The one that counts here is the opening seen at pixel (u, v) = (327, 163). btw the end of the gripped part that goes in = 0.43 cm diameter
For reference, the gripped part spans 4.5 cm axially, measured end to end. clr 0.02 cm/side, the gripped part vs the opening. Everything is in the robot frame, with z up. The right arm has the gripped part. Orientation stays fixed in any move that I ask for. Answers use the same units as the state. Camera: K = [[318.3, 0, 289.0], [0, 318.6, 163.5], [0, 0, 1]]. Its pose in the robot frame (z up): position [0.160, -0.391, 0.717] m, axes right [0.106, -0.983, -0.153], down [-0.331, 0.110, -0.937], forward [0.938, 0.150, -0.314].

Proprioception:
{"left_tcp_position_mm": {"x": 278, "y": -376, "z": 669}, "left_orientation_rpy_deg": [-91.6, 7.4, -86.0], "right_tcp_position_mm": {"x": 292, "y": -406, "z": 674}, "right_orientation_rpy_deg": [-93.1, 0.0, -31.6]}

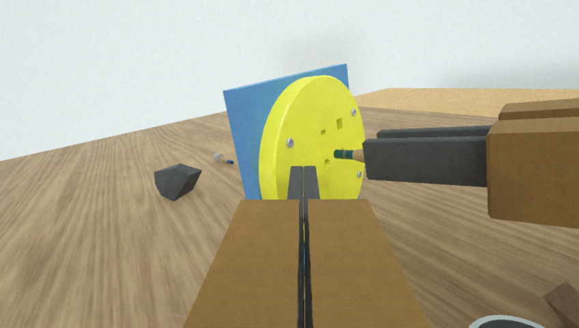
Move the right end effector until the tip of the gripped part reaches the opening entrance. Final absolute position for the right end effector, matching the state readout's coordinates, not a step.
{"x": 301, "y": -401, "z": 667}
